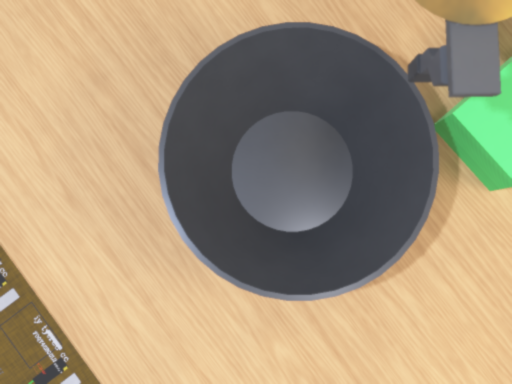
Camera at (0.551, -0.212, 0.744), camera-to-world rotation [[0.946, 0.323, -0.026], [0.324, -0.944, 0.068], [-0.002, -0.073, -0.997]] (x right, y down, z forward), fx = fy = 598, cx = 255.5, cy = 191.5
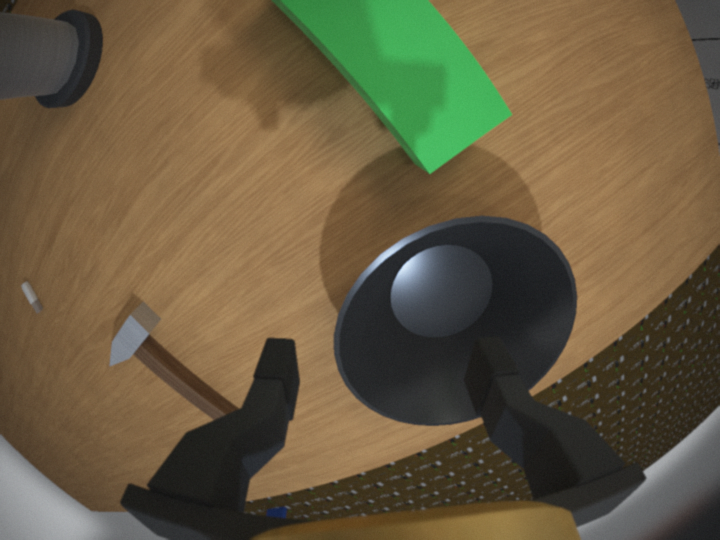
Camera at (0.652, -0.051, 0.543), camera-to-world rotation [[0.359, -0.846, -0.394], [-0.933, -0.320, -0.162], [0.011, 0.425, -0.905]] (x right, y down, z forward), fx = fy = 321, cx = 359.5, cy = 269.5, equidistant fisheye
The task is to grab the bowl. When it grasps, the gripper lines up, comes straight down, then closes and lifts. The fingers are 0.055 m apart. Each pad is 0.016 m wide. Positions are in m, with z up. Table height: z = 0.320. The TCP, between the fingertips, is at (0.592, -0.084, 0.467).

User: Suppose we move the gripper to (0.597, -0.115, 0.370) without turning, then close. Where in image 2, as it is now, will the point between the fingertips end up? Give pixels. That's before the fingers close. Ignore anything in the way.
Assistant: (423, 259)

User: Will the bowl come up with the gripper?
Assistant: No.

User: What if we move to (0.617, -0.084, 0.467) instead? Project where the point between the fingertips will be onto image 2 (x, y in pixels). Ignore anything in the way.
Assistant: (422, 297)

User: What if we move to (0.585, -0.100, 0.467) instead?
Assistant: (420, 388)

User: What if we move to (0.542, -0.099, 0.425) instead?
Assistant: (367, 382)

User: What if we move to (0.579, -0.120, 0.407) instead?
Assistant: (430, 319)

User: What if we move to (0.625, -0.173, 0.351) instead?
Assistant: (508, 239)

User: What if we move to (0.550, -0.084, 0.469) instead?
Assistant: (343, 440)

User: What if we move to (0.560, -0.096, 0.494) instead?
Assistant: (384, 489)

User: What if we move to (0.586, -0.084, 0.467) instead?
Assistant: (378, 376)
